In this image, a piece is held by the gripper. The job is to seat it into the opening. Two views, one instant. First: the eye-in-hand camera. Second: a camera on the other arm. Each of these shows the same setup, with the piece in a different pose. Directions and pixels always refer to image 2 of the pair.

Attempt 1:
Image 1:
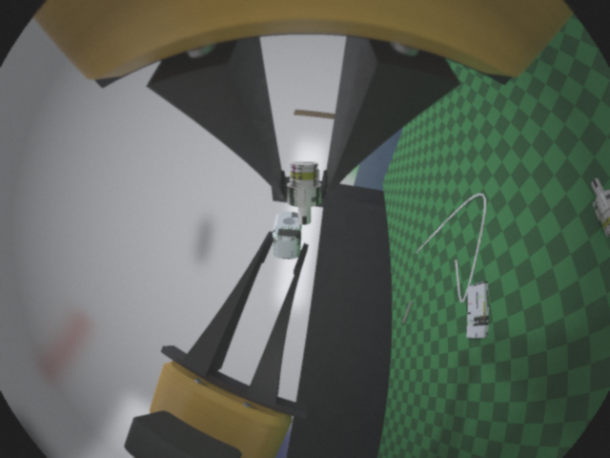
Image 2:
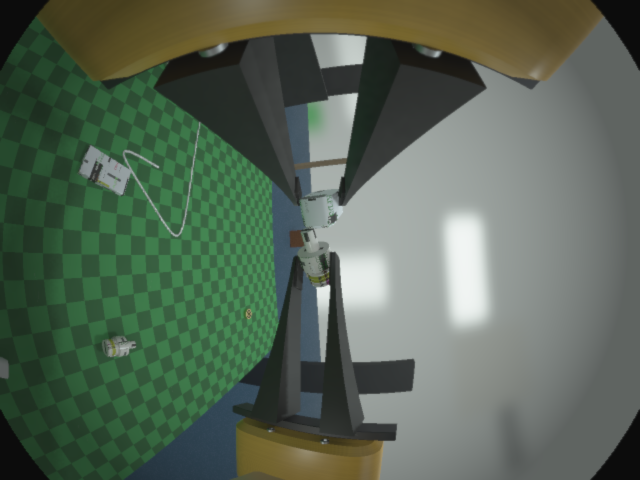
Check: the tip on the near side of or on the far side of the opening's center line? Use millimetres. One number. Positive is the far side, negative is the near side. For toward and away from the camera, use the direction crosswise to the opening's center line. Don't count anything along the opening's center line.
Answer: -3.4
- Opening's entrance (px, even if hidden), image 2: [324, 219]
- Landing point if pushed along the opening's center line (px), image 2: [306, 224]

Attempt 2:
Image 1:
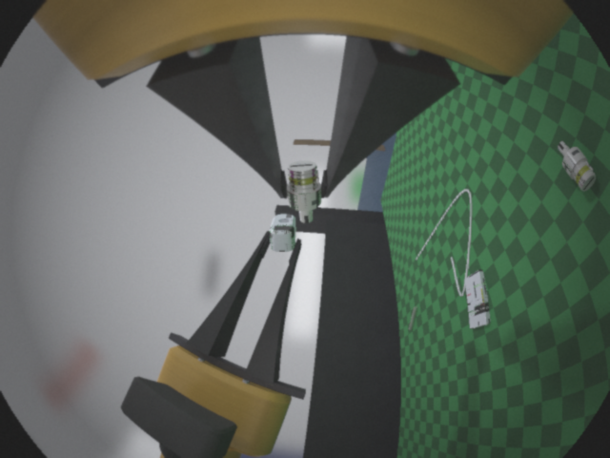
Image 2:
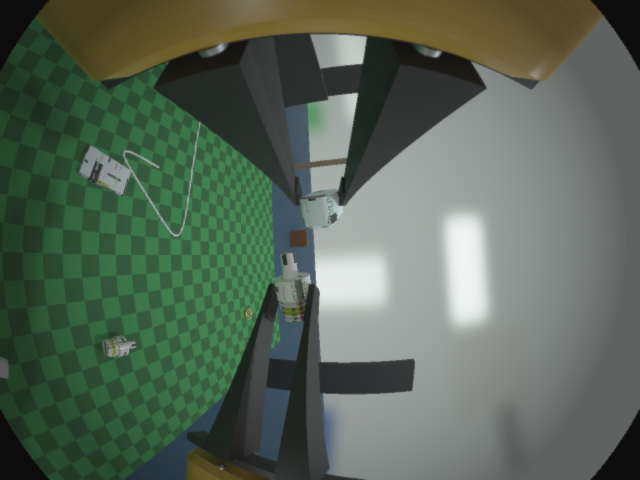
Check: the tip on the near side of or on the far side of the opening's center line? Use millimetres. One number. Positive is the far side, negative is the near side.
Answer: -17.9
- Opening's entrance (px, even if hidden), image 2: [324, 219]
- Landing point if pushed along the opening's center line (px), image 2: [283, 234]

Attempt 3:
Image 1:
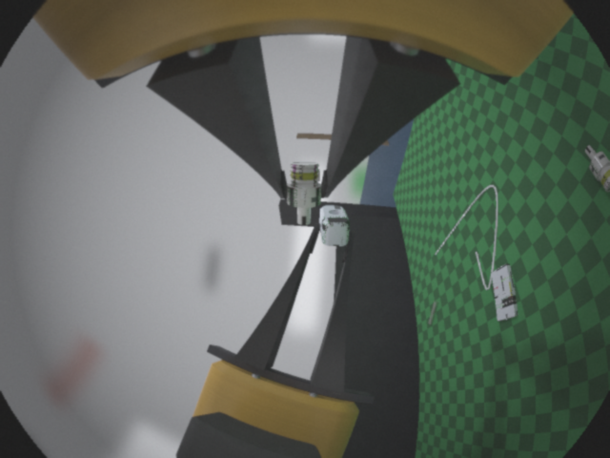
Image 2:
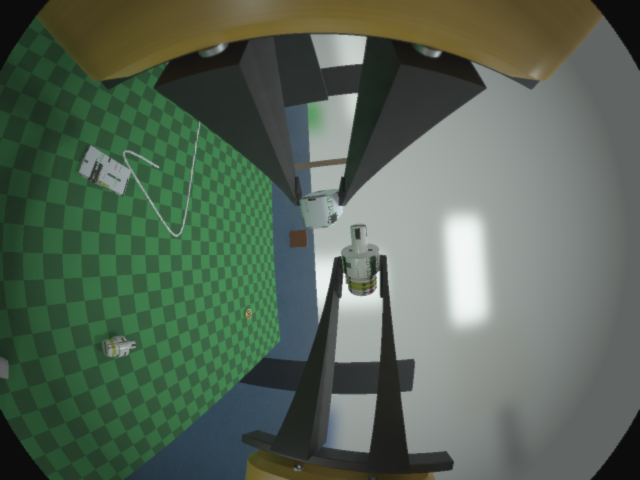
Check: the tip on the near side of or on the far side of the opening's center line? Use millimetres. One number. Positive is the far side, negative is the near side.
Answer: -24.4
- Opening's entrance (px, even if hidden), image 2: [324, 219]
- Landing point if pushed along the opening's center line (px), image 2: [358, 225]

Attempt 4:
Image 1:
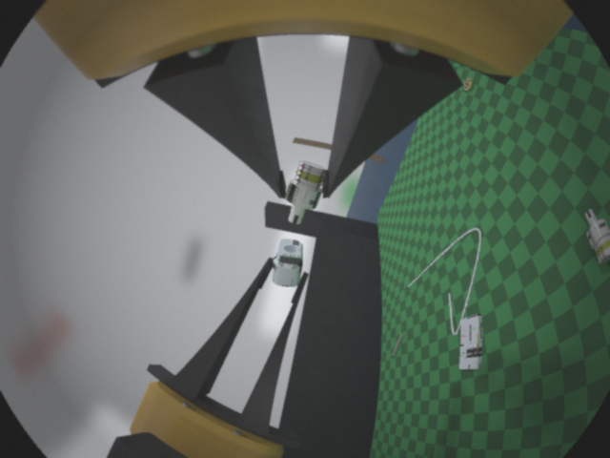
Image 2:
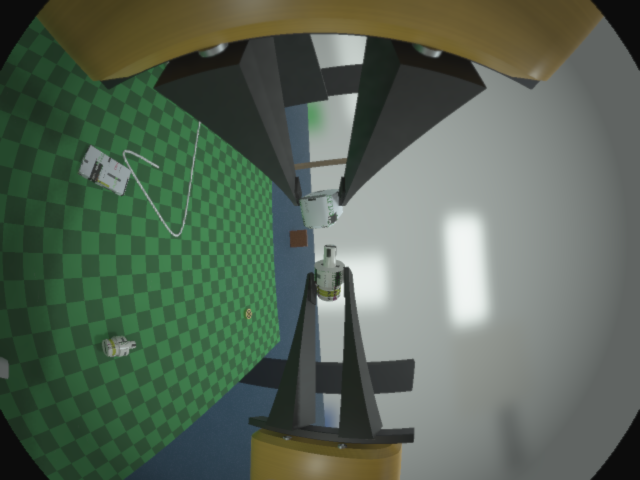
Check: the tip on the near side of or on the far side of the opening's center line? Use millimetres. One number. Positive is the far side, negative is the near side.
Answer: 3.6
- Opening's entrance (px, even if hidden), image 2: [324, 219]
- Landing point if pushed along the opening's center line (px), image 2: [326, 218]

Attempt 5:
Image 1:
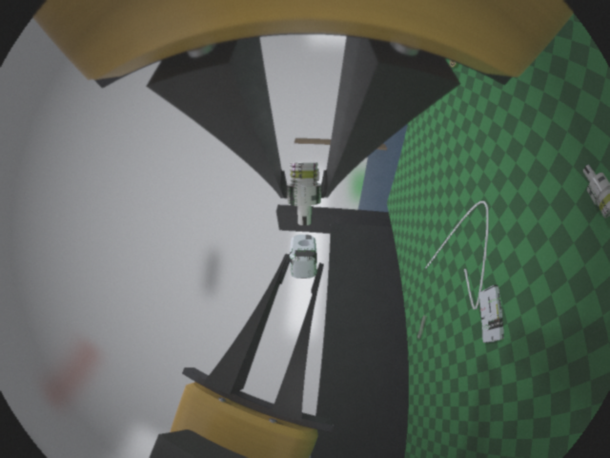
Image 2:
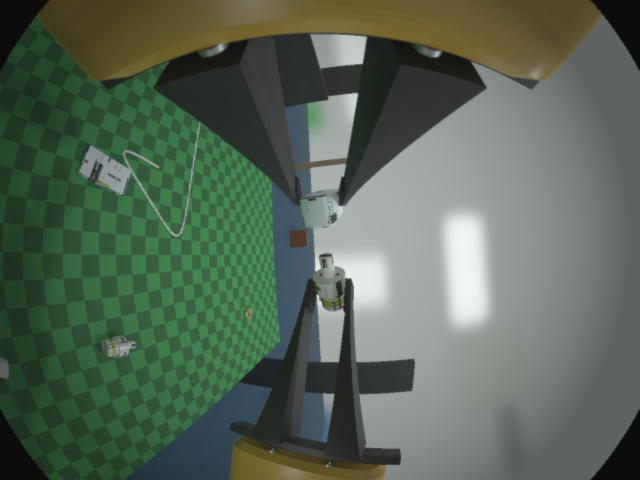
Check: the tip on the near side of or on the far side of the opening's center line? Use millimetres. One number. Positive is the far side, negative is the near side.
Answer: -9.9
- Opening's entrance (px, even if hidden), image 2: [324, 219]
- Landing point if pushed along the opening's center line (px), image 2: [320, 224]
